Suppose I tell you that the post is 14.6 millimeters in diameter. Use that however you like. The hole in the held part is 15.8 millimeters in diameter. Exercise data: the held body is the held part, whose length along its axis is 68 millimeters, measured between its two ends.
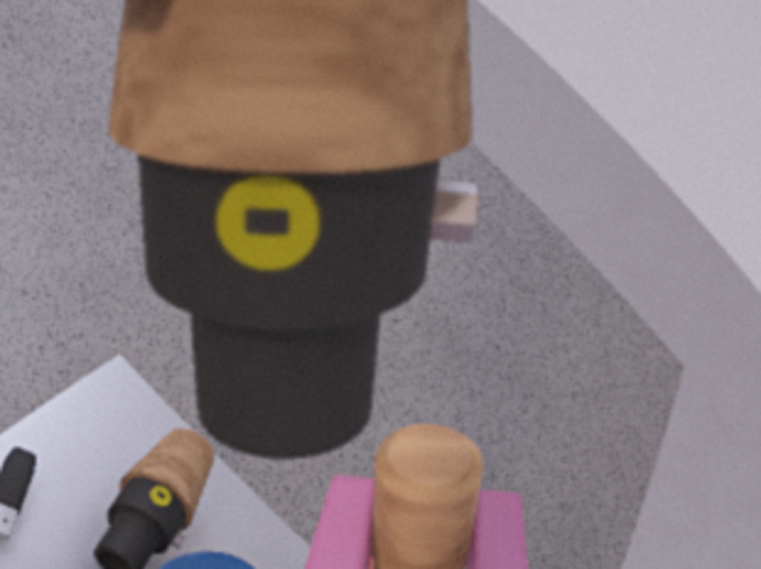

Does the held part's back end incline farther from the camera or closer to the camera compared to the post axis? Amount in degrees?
8° farther

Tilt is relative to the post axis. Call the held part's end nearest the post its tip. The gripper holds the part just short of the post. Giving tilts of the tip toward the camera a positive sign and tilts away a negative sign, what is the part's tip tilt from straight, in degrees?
+8°

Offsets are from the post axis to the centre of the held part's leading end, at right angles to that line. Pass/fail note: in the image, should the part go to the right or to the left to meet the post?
To the right

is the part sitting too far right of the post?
no

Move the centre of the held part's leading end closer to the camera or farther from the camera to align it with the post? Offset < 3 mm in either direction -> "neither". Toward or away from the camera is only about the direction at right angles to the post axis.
Farther

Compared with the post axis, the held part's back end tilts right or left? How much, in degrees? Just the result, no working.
3° right

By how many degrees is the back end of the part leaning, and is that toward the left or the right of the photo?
3°, toward the right.
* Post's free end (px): (429, 453)
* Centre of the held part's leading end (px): (284, 405)
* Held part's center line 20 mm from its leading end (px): (286, 248)
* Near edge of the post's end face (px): (432, 485)
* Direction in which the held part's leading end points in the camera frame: [-0.10, 0.76, 0.64]
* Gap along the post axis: 12 mm
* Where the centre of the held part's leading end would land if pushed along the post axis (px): (291, 474)
